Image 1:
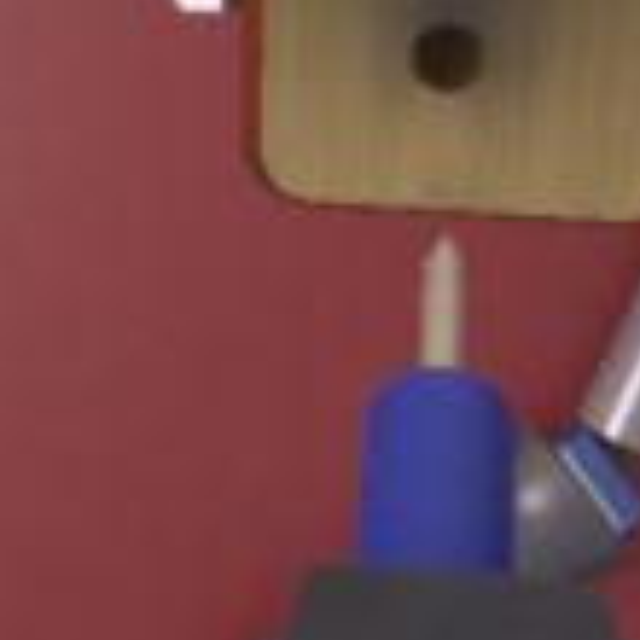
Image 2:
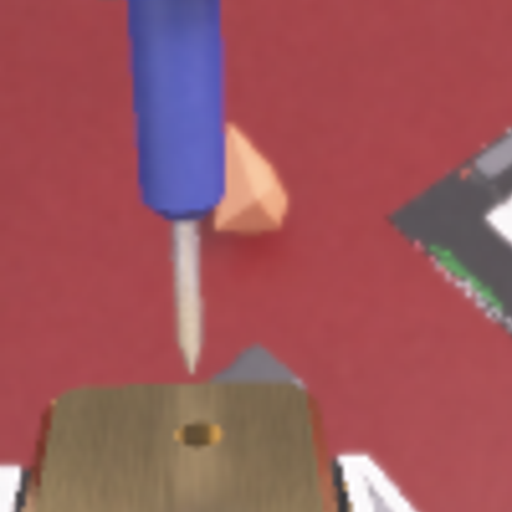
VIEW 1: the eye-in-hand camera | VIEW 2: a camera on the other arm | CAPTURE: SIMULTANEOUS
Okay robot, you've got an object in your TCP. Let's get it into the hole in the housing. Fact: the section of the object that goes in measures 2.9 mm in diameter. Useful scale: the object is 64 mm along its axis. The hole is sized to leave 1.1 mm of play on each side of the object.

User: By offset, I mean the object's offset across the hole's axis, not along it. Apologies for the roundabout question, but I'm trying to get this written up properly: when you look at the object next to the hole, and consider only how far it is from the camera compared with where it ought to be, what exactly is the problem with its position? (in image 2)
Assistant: It's too far from the camera
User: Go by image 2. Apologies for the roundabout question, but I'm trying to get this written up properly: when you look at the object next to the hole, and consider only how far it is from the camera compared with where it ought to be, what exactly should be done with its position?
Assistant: Move it closer to the camera
